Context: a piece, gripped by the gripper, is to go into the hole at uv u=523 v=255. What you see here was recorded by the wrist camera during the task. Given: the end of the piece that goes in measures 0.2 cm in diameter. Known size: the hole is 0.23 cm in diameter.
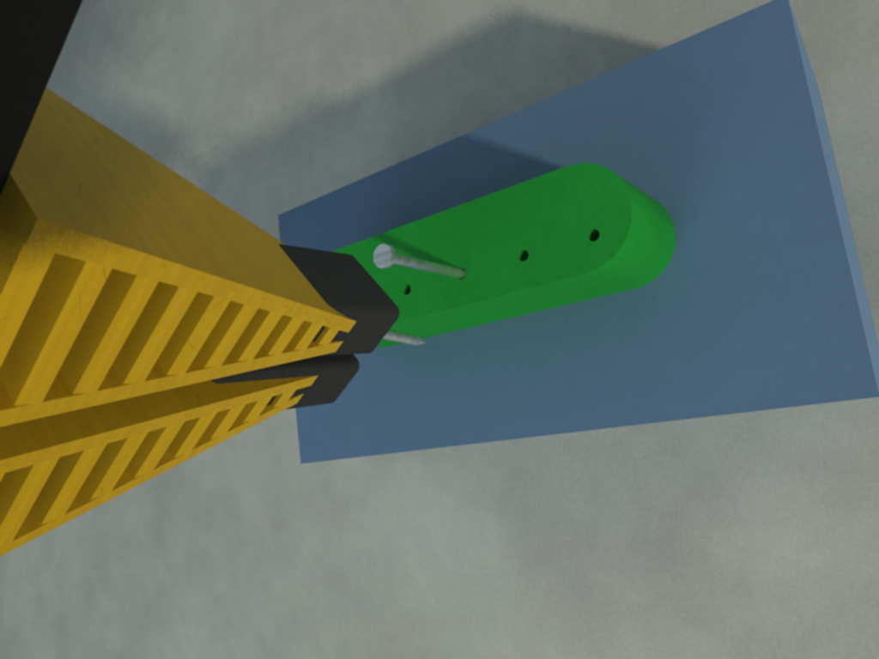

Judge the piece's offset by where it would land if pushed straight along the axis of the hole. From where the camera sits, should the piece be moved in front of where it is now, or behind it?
in front
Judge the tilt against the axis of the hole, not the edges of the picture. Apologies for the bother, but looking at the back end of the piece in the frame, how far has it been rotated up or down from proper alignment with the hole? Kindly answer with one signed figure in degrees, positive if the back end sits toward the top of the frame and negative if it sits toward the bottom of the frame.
+5°
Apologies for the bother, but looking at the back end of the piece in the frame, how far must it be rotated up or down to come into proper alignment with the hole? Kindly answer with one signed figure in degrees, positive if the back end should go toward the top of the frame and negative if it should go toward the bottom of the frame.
-5°
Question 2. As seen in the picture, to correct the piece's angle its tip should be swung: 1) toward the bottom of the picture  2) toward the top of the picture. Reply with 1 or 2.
2
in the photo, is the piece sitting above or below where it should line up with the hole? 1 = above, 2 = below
2
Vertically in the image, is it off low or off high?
Low
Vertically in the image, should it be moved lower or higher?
Higher
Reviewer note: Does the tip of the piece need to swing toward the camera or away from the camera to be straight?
The tip needs to swing 7° away from the camera.
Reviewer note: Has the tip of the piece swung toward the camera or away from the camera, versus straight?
The tip has swung 7° toward the camera.
